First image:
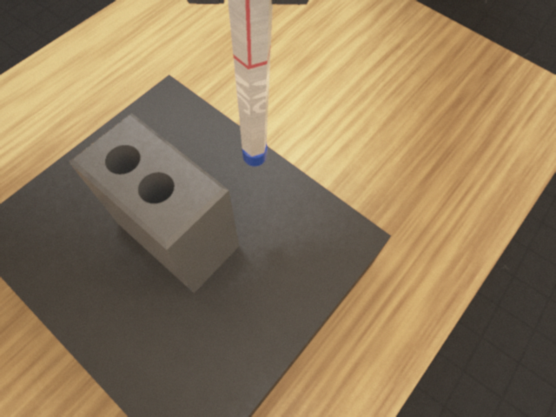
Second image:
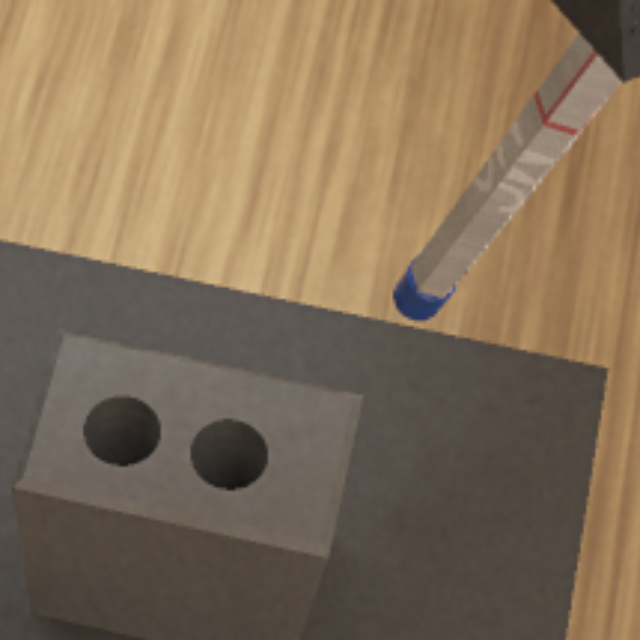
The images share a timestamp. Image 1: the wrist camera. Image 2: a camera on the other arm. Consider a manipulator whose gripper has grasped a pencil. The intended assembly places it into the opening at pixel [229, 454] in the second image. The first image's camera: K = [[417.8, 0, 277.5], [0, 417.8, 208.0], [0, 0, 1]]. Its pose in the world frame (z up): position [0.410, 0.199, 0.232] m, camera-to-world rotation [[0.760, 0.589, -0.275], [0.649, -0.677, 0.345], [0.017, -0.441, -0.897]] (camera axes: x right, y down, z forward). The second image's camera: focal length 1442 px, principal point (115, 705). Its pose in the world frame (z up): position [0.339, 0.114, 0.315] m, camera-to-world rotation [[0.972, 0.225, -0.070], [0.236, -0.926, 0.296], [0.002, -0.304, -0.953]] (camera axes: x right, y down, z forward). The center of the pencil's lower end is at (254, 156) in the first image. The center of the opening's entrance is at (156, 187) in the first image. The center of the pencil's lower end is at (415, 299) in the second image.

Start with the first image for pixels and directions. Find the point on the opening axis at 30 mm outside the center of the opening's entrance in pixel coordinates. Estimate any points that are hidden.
(131, 138)

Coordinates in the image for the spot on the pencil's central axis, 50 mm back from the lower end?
(252, 71)

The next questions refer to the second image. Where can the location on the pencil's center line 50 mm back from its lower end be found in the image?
(541, 135)

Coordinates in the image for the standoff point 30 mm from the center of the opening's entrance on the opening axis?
(245, 357)

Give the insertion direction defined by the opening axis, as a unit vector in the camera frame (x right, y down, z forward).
[0.00, 0.30, 0.95]

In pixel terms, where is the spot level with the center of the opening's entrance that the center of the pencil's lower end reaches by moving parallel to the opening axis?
(400, 344)

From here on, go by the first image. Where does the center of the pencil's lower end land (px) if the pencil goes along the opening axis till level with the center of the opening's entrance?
(255, 176)

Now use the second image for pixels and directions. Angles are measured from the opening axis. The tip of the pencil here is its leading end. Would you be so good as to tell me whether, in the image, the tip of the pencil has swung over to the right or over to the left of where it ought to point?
It has swung 8.9° over to the left.

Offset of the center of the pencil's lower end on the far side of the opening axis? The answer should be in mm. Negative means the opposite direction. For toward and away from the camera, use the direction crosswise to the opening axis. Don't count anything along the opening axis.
+27.8

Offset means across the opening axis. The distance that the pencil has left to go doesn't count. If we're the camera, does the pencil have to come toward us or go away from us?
toward us

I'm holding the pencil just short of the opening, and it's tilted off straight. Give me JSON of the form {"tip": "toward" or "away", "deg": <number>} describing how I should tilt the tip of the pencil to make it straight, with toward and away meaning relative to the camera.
{"tip": "toward", "deg": 7.4}
